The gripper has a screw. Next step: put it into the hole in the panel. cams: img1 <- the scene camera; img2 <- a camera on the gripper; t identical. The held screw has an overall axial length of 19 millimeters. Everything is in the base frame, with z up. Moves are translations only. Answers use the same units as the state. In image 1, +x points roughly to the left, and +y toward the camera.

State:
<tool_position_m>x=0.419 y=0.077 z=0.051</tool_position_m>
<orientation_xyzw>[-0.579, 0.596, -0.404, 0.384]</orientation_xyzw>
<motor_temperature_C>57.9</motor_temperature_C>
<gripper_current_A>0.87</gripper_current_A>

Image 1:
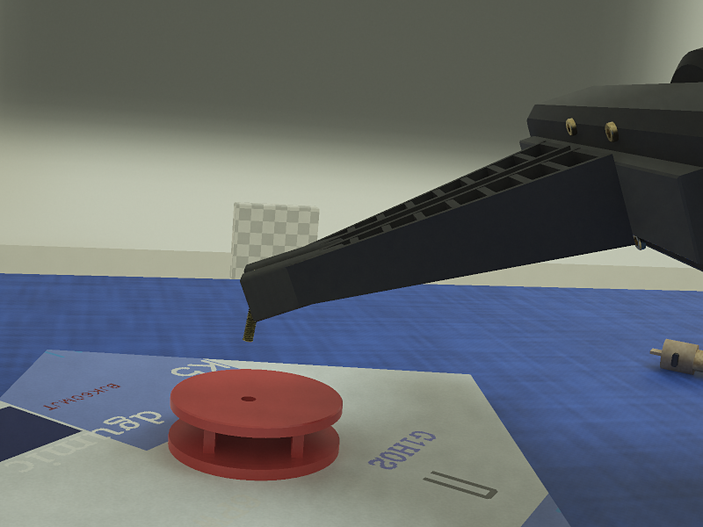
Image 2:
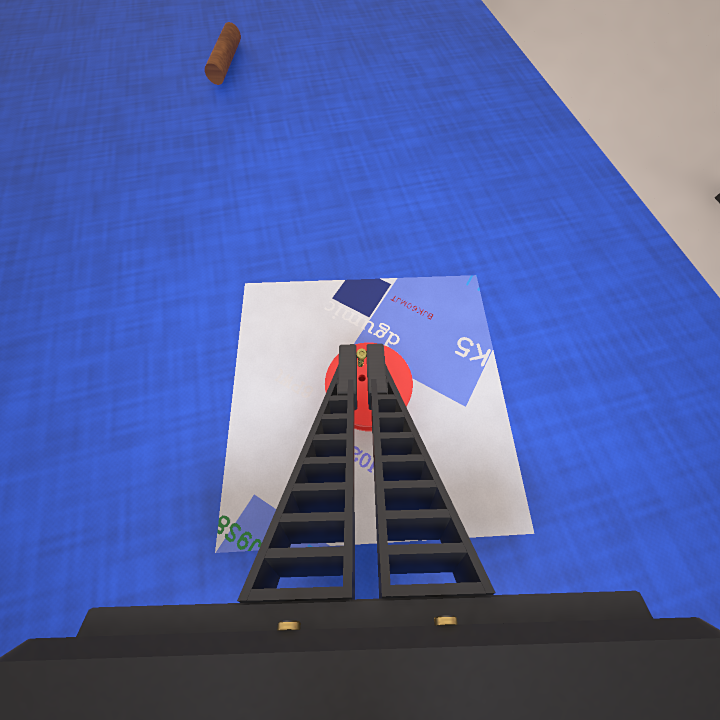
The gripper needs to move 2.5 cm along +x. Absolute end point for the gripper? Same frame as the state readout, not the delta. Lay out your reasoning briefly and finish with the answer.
Now at x=0.419 y=0.077 z=0.051
Move by x=0.025 y=0.000 z=0.000
x: 0.419 + 0.025 = 0.444
y: 0.077 + 0.000 = 0.077
z: 0.051 + 0.000 = 0.051
Final answer: x=0.444 y=0.077 z=0.051
